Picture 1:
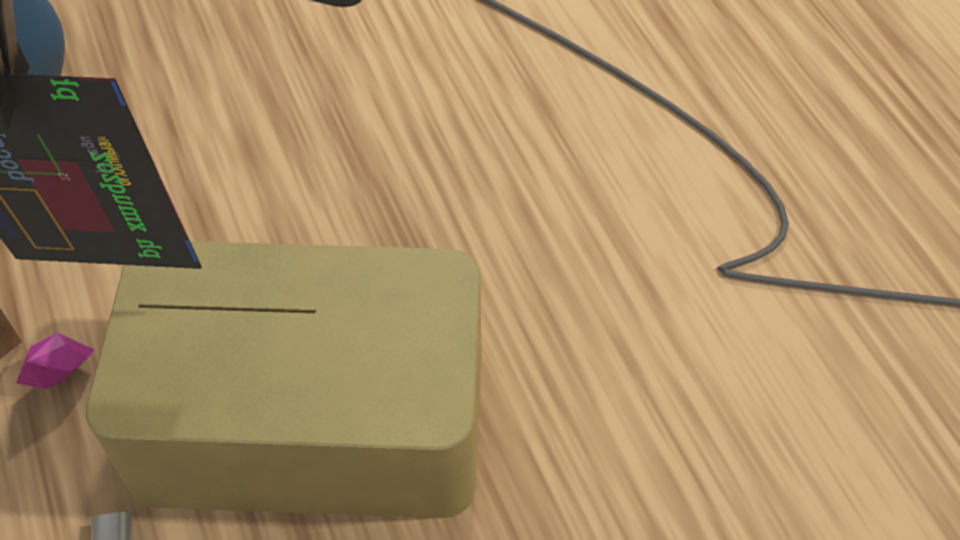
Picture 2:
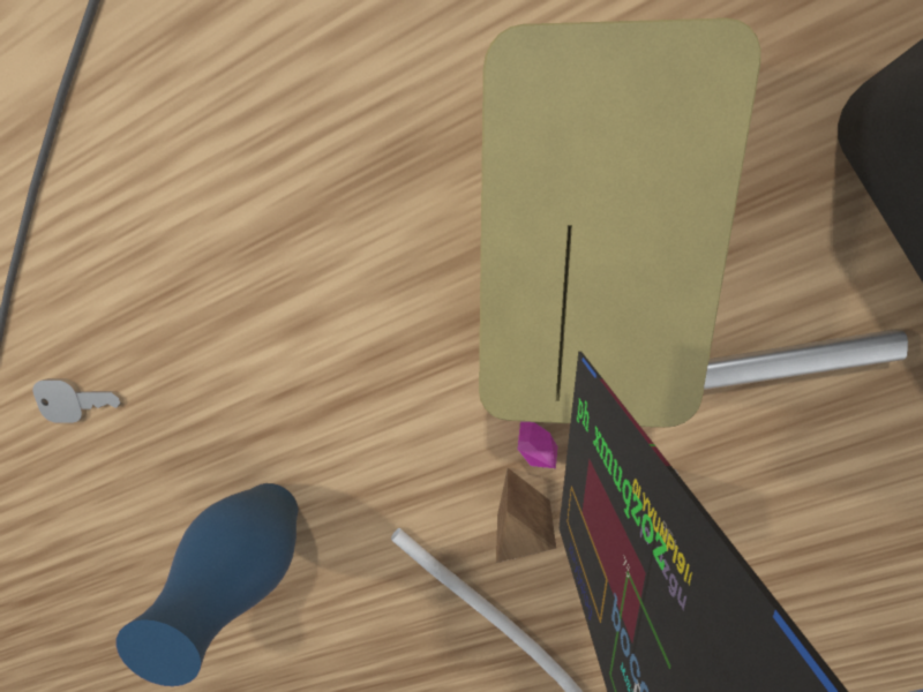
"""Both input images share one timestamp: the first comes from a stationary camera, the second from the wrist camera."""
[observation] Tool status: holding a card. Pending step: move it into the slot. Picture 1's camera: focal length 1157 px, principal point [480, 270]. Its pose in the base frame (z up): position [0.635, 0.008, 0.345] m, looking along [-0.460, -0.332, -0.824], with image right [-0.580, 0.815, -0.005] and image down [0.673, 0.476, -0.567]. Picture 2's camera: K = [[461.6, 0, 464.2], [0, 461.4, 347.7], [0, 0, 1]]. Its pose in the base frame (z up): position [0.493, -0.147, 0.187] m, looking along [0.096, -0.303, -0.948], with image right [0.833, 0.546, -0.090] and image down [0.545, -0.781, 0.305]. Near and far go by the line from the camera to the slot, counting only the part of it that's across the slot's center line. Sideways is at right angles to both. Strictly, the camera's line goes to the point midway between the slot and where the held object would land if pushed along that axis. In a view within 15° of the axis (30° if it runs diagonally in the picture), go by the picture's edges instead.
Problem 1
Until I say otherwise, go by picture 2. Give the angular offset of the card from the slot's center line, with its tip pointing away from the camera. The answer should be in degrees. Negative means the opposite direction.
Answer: -2
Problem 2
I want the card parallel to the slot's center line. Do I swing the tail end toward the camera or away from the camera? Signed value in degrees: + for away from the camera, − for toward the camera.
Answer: -2
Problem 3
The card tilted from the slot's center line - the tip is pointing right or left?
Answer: Left
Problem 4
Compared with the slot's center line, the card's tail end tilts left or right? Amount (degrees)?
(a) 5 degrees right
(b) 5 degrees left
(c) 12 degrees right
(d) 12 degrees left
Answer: a
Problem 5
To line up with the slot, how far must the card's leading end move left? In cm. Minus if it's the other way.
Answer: -0.94
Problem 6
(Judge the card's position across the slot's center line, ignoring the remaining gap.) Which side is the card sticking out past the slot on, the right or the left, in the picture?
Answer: left
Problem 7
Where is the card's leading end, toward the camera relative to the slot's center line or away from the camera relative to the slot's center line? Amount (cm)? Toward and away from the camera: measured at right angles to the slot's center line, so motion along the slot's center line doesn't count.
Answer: Away, 2.79 cm
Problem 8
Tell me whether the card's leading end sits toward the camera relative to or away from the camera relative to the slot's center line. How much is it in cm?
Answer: Away, 2.79 cm
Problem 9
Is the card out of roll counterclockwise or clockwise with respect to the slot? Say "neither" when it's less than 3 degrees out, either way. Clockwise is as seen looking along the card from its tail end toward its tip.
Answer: neither
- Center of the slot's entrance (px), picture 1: [226, 308]
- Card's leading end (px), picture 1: [108, 263]
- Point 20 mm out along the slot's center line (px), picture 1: [213, 271]
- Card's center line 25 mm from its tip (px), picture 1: [81, 217]
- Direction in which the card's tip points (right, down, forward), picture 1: [0.01, 0.48, 0.88]
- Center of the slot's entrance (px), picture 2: [563, 318]
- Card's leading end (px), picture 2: [569, 445]
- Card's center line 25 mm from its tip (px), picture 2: [594, 503]
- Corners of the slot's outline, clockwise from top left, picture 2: [567, 229], [571, 229], [559, 398], [556, 398]
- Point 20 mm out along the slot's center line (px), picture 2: [572, 337]
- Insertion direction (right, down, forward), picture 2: [0.09, -0.31, 0.95]
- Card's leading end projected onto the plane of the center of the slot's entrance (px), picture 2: [560, 407]
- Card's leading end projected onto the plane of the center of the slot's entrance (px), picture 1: [129, 308]
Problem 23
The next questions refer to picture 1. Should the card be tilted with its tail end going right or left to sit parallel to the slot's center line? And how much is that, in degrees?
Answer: Right, 3 degrees
